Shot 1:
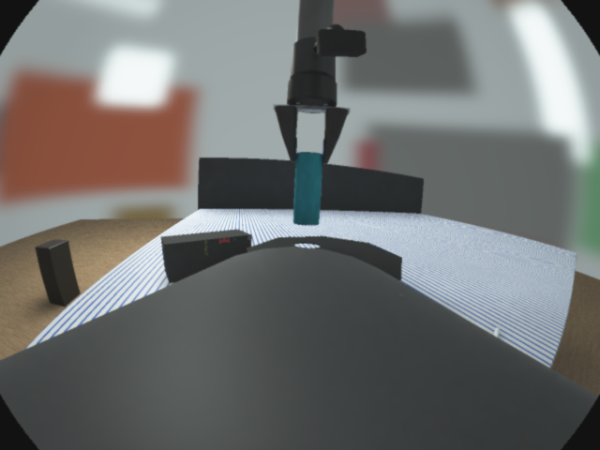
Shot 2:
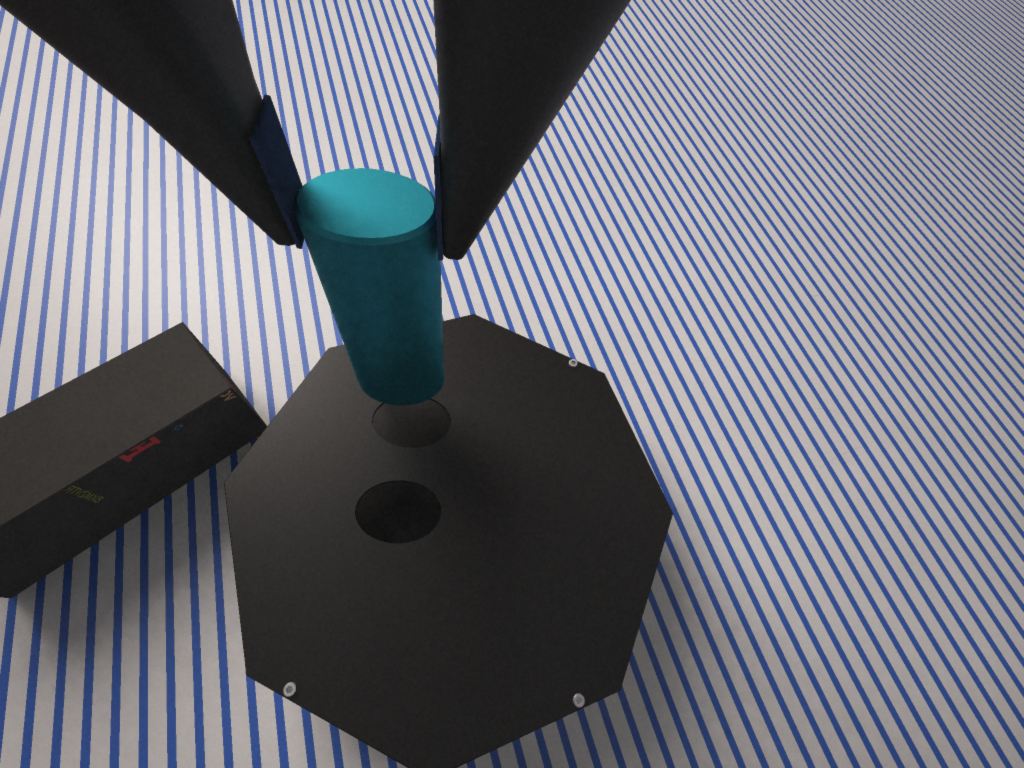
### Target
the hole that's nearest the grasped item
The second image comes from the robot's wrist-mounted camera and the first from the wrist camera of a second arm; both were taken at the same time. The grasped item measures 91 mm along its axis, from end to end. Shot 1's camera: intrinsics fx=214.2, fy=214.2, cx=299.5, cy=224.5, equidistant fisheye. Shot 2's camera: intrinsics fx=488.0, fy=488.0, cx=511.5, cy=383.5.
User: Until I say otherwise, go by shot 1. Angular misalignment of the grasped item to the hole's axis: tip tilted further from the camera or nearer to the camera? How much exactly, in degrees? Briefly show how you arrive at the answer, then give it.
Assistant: If it were straight, the grasped item would be seen about 80° from end-on
It's seen about 80° from end-on
Its tail end leans 80 - 80 = 0°
So: 0 degrees
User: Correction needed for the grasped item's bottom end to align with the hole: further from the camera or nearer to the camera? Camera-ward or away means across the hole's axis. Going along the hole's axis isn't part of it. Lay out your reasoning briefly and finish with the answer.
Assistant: Shot 1: tip at (306, 224), hole at (307, 245)
Shot 2: tip at (401, 378), hole at (411, 420)
Let g be the gap along the axis, d the offset away from shot 1's camera, and s the offset to the right in shot 1
s ≈ -2.9 mm
In shot 1 it looks 27.2 mm out along the axis: 0.96 g + 0.26 d = 27.2
In shot 2 it looks 17.4 mm out along the axis: 0.39 g + 0.89 d - 0.25 s = 17.4
Solving: g = 26.4 mm, d = 7.2 mm
So: Nearer
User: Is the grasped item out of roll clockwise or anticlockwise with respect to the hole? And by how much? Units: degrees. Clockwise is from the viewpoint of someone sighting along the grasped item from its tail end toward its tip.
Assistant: 2 degrees anticlockwise
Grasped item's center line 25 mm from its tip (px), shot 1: (307, 204)
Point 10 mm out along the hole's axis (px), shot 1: (307, 237)
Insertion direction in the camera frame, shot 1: [-0.05, 0.98, 0.17]
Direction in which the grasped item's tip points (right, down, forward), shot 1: [-0.05, 0.98, 0.17]
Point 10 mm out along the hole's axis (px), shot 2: (410, 411)
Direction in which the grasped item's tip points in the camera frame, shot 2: [-0.11, 0.45, 0.89]
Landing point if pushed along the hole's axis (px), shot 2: (407, 405)
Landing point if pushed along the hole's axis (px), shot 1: (304, 243)
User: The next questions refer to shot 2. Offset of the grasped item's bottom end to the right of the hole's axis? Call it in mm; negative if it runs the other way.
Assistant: -0.8
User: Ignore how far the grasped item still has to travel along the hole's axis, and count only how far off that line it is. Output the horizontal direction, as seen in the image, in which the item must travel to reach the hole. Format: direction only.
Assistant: right
